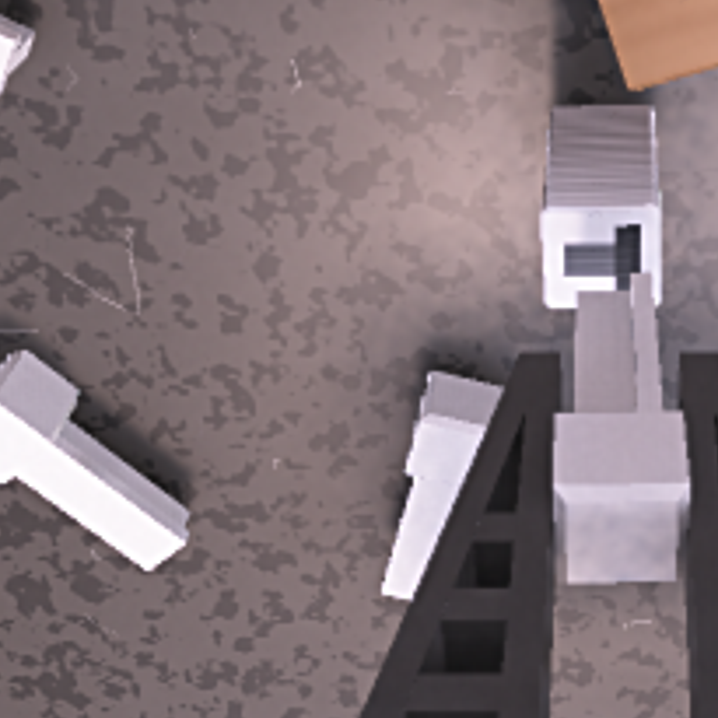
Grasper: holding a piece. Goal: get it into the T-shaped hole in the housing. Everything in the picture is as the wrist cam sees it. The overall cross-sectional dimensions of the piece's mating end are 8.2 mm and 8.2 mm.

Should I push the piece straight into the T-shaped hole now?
Not yet. Move the piece 1 mm to the left and 2 mm nearer to the camera. Then push it straight in.
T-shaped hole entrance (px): [601, 259]
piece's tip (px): [613, 304]
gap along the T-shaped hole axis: 6 mm
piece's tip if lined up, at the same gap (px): [601, 290]
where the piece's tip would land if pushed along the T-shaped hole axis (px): [613, 273]
